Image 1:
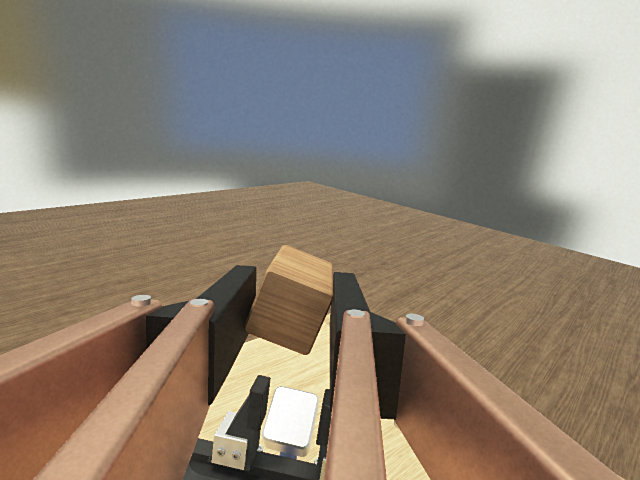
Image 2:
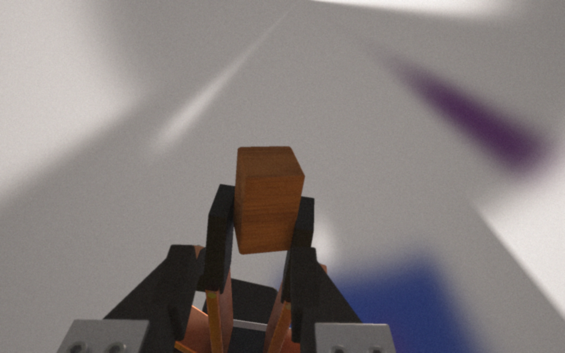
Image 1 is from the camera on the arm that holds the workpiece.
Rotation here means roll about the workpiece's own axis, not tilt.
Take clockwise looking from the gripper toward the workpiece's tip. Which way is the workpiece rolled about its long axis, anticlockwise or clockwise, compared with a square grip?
Clockwise
